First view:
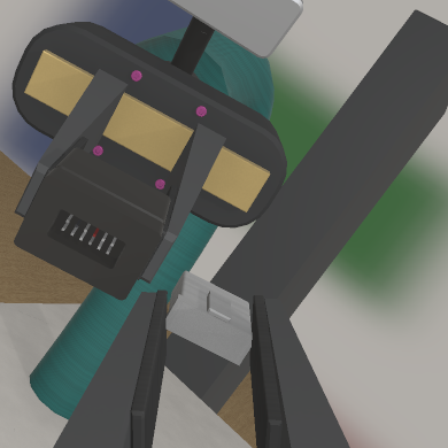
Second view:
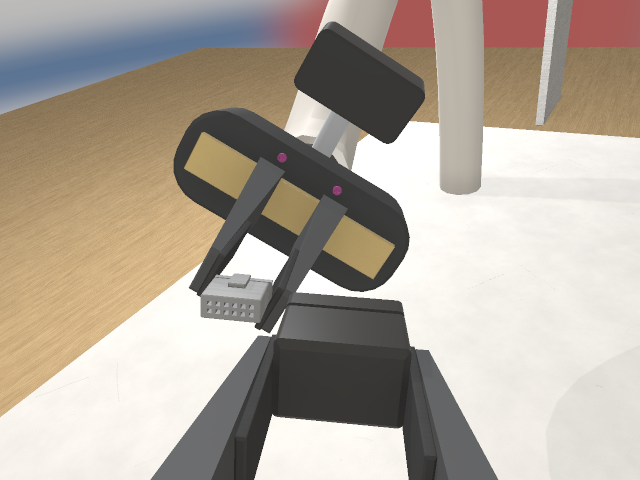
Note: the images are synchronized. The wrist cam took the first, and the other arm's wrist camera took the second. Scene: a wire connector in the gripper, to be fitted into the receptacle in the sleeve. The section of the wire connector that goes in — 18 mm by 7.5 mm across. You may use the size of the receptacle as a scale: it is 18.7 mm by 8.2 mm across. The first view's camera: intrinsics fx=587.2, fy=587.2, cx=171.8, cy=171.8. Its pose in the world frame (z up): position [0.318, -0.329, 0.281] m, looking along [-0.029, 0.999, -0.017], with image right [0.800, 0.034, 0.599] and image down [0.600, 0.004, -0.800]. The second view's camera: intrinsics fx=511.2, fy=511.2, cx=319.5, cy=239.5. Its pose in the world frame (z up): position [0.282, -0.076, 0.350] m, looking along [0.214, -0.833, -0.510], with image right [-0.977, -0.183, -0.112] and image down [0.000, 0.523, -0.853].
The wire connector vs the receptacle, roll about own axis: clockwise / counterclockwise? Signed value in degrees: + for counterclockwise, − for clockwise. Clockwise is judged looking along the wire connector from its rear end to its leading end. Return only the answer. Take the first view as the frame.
1

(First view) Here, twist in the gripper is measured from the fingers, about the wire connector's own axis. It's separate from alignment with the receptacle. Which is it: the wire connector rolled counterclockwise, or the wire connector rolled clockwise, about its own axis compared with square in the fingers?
Clockwise

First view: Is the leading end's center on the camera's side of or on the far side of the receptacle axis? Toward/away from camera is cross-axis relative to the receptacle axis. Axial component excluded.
Far side

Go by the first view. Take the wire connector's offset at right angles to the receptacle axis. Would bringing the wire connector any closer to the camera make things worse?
No
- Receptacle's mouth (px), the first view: (86, 239)
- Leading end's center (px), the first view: (210, 297)
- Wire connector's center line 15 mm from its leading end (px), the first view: (209, 330)
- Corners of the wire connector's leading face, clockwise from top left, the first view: (184, 269), (250, 302), (235, 326), (170, 293)
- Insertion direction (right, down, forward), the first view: [0.08, -0.28, 0.96]
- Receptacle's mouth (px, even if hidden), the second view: (343, 330)
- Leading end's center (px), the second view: (230, 309)
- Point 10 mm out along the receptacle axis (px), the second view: (344, 315)
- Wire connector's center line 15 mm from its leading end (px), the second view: (241, 289)
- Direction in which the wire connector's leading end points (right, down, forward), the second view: [-0.08, 0.29, -0.95]
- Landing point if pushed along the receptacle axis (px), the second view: (228, 312)
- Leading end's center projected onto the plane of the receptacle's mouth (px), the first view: (210, 293)

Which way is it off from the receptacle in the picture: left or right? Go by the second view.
Left

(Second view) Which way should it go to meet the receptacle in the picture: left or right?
Right
